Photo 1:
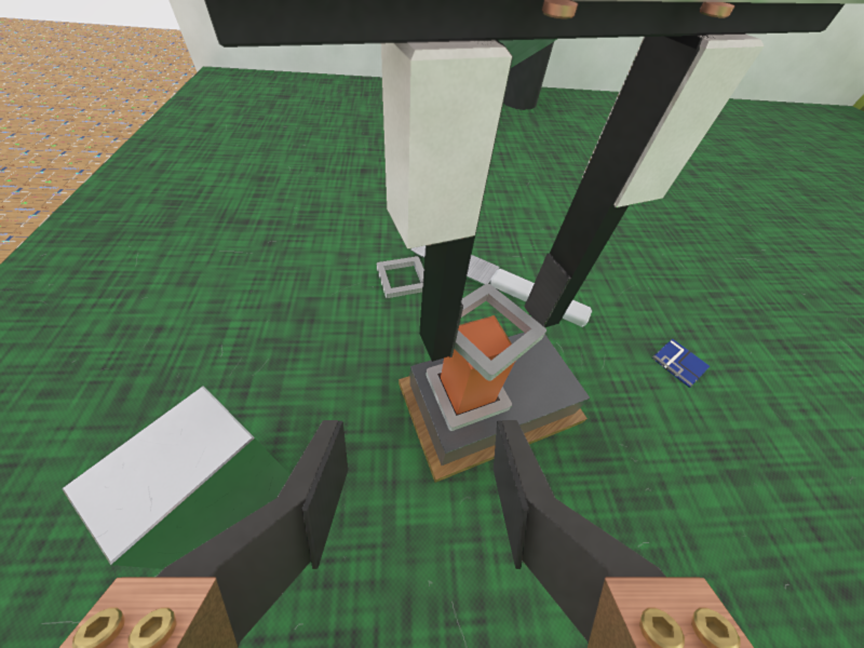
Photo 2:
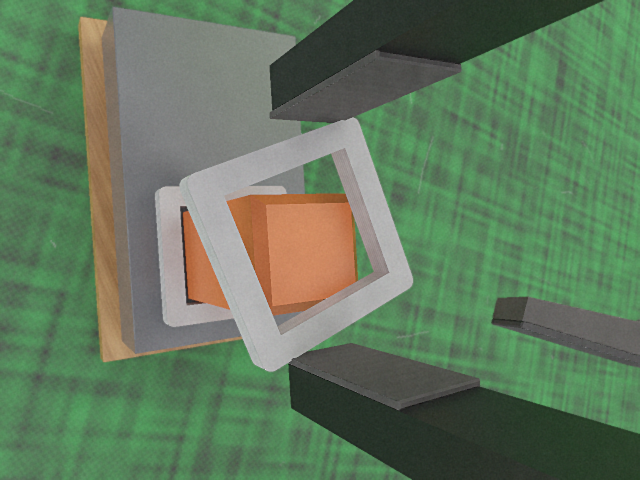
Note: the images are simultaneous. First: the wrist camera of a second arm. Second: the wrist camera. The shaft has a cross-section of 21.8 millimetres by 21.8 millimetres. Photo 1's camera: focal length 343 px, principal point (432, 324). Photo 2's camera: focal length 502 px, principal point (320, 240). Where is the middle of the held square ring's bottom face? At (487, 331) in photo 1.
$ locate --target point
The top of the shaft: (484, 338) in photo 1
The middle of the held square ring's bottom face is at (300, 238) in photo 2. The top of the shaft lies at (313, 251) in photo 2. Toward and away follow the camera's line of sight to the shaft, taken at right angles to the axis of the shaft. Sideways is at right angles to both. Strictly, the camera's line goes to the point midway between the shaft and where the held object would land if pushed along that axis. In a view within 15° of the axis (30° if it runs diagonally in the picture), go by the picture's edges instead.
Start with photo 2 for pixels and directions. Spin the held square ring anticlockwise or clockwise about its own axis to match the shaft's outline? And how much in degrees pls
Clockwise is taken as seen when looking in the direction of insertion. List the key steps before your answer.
Across its leading end, its midline runs from (266, 148) to (333, 322)
Matched to the shaft, that would run from (294, 143) to (306, 332)
So it's rolled about 20° anticlockwise
Answer: Clockwise, 20°
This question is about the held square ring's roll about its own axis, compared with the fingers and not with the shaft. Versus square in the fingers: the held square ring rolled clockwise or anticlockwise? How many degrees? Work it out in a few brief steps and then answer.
Across its leading end, its midline runs from (266, 148) to (333, 322)
Square in the fingers, that would run from (294, 143) to (306, 332)
So it's rolled about 20° anticlockwise
Answer: Anticlockwise, 20°
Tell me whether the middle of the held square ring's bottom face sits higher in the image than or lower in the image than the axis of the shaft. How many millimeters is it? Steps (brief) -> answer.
Leading end at (300, 238), shaft at (313, 251)
Gap along the axis ≈ 0.1 mm
Pushed straight on, it lands at (300, 238)
Its miss has a component of 13.9 px toward the top of the picture
Scale that way ≈ 5.46 px/mm
Offset = 13.9 / 5.46 = 2.5 mm
Answer: Higher, 2.5 mm
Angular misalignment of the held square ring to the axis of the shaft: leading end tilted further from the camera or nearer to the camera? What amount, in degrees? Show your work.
Leading end at (300, 238)
10 mm back along its center line: (329, 236)
If it were straight, that would be at (329, 236)
The difference has a component of 0.0 px nearer to the camera
At about 5.2 px/mm, that's 0.0 / 5.2 = 0.0 mm
Its rear end leans asin(0.0 / 10) = 0° that way
Answer: 0°
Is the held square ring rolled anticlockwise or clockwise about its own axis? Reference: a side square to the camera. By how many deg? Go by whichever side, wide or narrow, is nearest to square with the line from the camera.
Anticlockwise, 20°
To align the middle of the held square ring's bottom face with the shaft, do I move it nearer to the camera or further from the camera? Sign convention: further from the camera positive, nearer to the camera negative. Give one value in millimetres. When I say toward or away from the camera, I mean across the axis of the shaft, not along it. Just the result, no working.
2.6
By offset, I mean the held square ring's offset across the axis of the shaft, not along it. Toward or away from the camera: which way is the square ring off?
Toward the camera
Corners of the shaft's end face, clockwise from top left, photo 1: (456, 327), (493, 317), (513, 349), (474, 361)
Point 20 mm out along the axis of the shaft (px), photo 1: (494, 307)
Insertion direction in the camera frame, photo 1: [-0.07, 0.61, 0.79]
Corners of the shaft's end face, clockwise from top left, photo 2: (266, 204), (350, 202), (356, 294), (272, 306)
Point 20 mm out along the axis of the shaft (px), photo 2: (378, 251)
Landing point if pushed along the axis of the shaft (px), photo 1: (487, 331)
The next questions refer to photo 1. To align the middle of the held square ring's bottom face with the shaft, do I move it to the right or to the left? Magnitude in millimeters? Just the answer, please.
Left, 0.3 mm
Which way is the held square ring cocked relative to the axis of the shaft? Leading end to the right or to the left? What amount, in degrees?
0°
